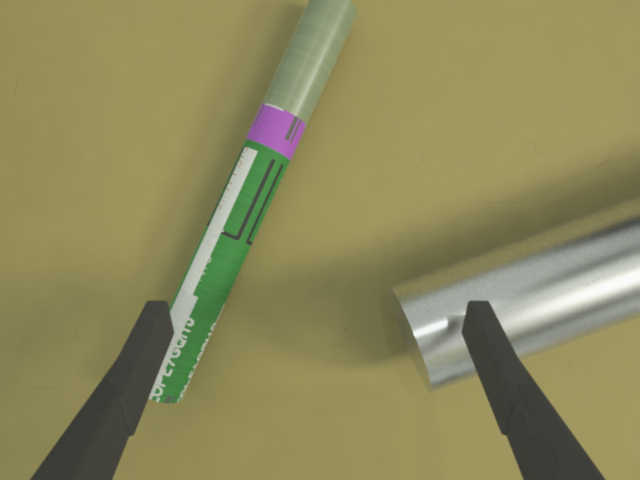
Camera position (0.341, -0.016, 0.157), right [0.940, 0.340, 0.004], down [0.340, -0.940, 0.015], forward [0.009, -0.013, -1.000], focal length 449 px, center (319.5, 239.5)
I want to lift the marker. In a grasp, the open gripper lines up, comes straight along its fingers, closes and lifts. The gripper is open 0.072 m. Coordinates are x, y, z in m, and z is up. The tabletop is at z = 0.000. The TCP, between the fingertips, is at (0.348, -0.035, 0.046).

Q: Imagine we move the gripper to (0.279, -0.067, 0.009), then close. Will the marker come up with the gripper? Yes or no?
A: No

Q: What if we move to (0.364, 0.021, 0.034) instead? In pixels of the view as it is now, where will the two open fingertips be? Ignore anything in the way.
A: (312, 134) and (575, 134)

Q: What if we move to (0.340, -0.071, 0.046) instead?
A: (94, 440) and (385, 440)

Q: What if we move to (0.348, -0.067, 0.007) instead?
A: (178, 383) and (393, 383)
